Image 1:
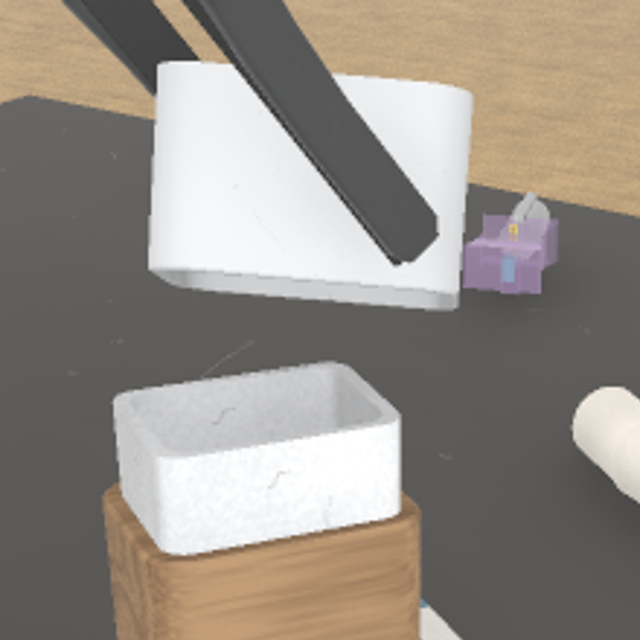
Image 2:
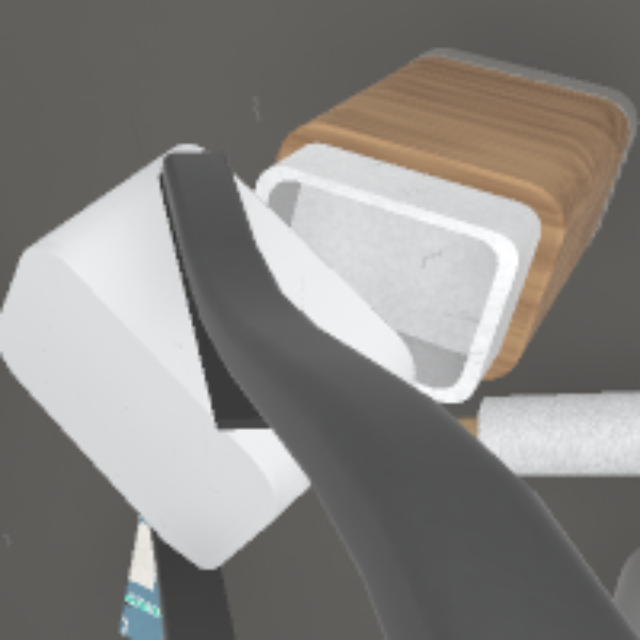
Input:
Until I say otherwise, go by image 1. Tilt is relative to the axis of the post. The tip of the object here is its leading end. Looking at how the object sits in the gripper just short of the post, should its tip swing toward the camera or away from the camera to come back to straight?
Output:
Its tip should swing 24° away from the camera.
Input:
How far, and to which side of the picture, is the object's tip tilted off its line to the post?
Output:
6° to the left
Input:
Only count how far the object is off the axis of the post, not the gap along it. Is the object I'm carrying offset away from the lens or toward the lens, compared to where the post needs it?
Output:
It's offset away from the lens.
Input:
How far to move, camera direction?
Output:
2.9 mm toward the camera.
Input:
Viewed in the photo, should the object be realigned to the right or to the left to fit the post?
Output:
Left
